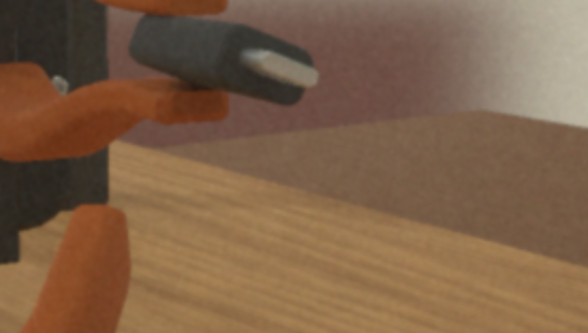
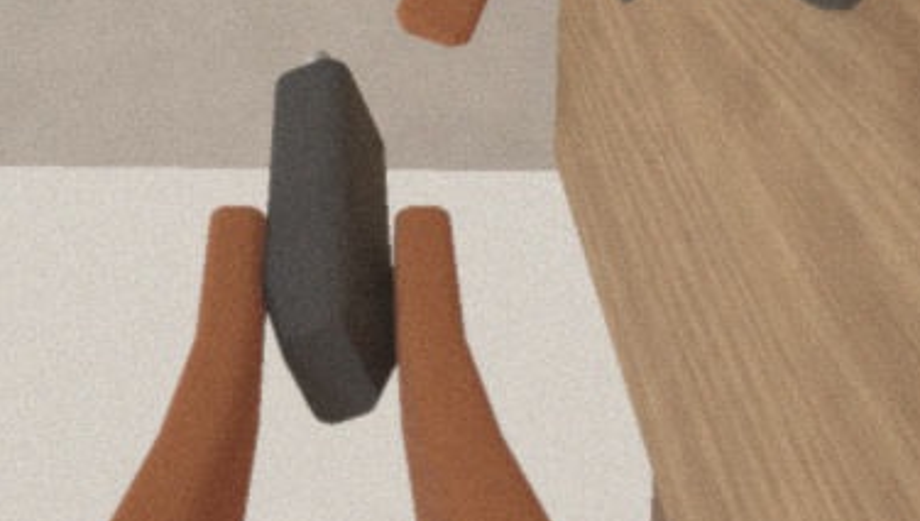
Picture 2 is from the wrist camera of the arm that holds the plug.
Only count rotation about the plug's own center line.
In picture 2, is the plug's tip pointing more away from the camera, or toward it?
away

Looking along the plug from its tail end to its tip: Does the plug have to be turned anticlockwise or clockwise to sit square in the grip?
clockwise

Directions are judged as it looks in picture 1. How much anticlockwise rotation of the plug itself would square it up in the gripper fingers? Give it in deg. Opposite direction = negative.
23
